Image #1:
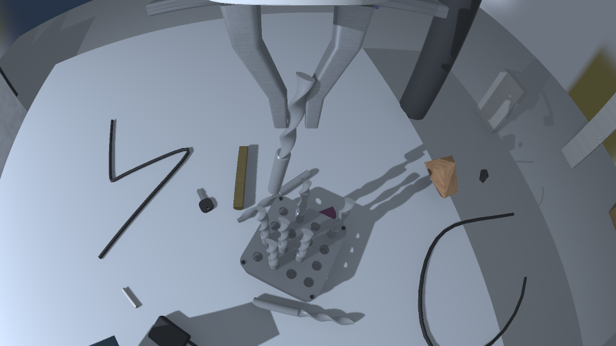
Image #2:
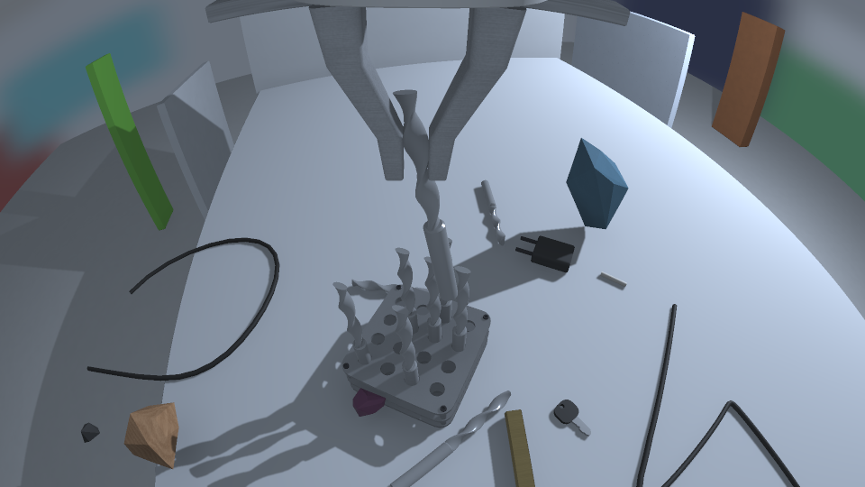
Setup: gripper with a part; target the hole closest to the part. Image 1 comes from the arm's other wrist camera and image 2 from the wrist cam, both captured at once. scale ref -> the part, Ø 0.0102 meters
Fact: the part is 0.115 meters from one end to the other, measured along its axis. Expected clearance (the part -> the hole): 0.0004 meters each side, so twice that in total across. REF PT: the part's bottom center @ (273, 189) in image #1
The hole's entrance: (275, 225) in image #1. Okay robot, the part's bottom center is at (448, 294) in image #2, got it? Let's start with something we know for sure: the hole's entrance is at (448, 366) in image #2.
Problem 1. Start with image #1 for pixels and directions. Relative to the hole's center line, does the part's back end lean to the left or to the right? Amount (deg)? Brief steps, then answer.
Bottom at (273, 189)
50 mm back along its center line: (283, 154)
If it were straight, that would be at (272, 153)
The difference has a component of 10.5 px to the right
At about 1.53 px/mm, that's 10.5 / 1.53 = 6.9 mm
Its back end leans asin(6.9 / 50) = 8° that way, so its bottom points to the left
Answer: right, 8 degrees
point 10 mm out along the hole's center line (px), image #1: (275, 222)
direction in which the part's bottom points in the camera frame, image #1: [-0.23, 0.51, 0.83]
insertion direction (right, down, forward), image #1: [-0.09, 0.52, 0.85]
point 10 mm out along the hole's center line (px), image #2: (448, 360)
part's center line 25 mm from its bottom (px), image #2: (442, 264)
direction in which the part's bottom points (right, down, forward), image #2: [0.17, 0.72, 0.68]
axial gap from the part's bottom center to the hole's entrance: 85.8 mm
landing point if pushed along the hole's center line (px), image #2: (448, 366)
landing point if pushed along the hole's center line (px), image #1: (275, 225)
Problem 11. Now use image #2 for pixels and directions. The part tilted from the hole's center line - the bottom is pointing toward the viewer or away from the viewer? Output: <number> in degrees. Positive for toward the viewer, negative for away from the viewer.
0
